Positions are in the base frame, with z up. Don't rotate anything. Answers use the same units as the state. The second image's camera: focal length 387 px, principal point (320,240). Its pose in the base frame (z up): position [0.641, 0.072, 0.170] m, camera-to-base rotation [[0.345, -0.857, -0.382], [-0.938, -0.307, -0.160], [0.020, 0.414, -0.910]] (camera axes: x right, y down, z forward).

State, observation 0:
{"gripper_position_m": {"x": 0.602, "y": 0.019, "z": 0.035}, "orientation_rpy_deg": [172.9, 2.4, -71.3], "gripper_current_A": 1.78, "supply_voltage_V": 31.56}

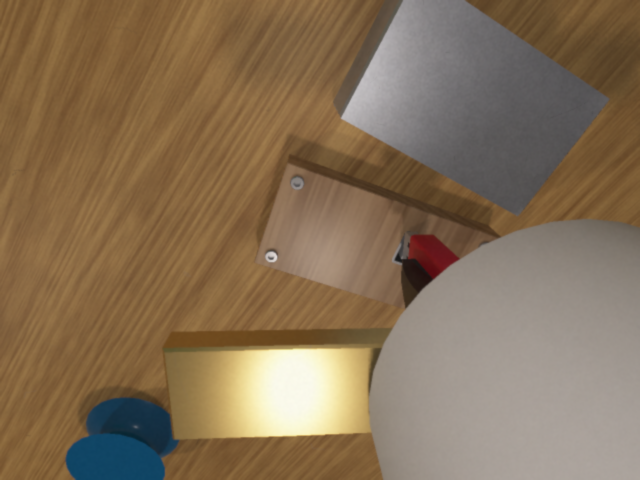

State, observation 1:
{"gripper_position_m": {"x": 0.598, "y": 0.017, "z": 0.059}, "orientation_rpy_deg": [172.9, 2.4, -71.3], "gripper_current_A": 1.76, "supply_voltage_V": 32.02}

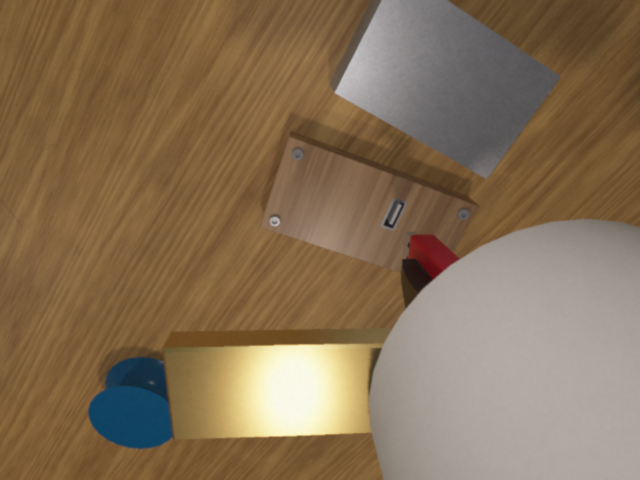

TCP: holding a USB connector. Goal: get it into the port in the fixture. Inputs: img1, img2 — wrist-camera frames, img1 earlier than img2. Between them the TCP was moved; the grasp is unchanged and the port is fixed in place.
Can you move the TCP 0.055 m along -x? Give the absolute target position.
{"x": 0.543, "y": 0.017, "z": 0.059}
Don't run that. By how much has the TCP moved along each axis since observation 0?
{"x": -0.004, "y": -0.002, "z": 0.024}
